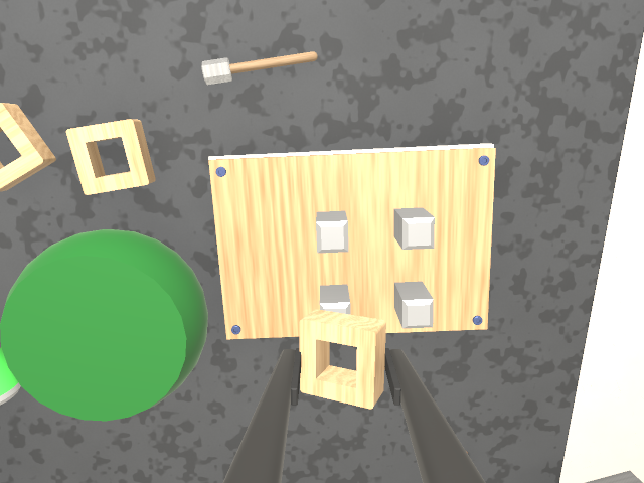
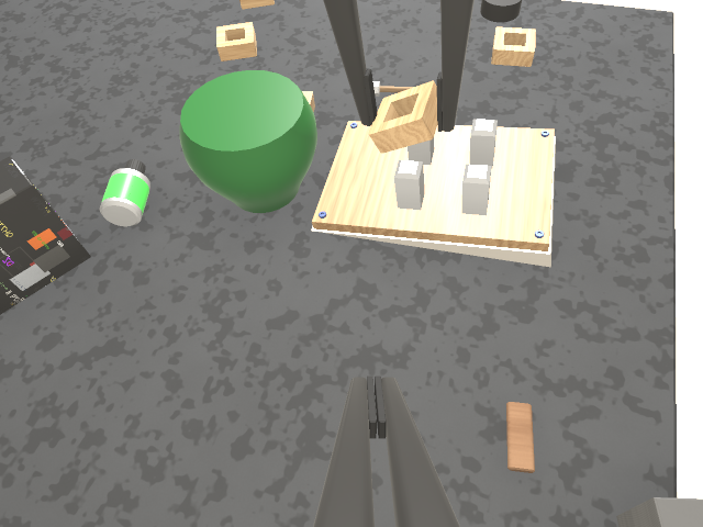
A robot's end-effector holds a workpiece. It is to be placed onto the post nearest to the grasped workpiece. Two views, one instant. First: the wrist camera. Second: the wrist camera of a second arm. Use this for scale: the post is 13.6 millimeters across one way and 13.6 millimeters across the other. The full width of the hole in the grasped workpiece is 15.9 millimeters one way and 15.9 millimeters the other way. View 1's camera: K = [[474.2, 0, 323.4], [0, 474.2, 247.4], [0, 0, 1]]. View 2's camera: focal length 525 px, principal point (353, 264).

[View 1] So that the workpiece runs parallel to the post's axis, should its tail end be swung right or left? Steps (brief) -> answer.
Leading end at (348, 350)
10 mm back along its center line: (338, 360)
If it were straight, that would be at (349, 362)
The difference has a component of 11.1 px left
At about 2.74 px/mm, that's 11.1 / 2.74 = 4.1 mm
Its tail end leans asin(4.1 / 10) = 24° that way, so its leading end points right
Answer: right

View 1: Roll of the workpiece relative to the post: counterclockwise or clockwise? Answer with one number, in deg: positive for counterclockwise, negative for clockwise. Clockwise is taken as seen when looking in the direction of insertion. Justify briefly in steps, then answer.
Across its leading end, its midline runs from (313, 343) to (385, 357)
Matched to the post, that would run from (313, 345) to (385, 355)
So it's rolled about 2° clockwise
Answer: -2

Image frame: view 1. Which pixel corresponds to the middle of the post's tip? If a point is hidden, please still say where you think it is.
(335, 318)

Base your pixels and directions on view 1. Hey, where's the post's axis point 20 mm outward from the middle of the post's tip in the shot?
(336, 338)

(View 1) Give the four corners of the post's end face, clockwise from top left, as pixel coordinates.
(324, 309), (346, 308), (346, 328), (325, 329)

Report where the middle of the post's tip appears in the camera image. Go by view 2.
(408, 167)

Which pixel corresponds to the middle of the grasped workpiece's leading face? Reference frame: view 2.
(412, 127)

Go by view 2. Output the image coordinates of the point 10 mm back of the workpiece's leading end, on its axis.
(403, 111)

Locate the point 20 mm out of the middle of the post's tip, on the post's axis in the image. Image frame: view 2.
(405, 138)

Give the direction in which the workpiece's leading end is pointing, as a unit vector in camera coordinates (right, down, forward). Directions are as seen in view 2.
[0.51, 0.61, 0.60]

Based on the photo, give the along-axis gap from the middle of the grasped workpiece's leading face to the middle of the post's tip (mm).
28.4 mm

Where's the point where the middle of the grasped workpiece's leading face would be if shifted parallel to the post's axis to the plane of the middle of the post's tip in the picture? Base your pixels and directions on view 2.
(415, 169)

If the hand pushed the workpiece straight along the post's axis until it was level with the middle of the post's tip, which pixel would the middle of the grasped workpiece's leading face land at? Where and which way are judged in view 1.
(345, 321)
